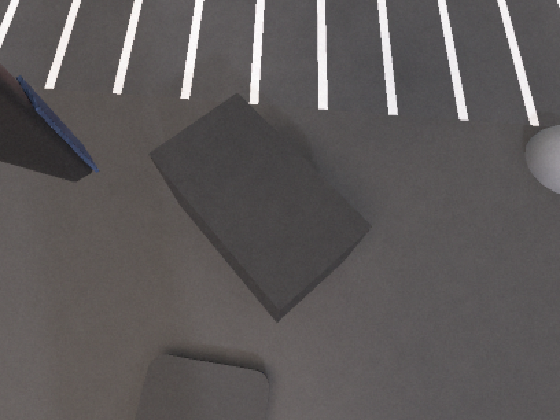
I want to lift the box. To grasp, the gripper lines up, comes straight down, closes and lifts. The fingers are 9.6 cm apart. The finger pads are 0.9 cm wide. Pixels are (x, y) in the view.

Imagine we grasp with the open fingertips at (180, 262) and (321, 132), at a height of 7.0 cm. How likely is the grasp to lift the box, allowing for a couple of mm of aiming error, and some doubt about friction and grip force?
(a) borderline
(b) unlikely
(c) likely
a
